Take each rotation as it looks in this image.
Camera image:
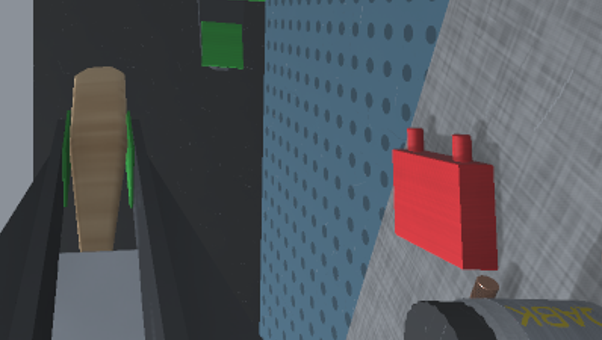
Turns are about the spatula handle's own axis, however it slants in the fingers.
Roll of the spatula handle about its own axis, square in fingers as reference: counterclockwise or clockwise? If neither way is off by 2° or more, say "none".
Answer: counterclockwise
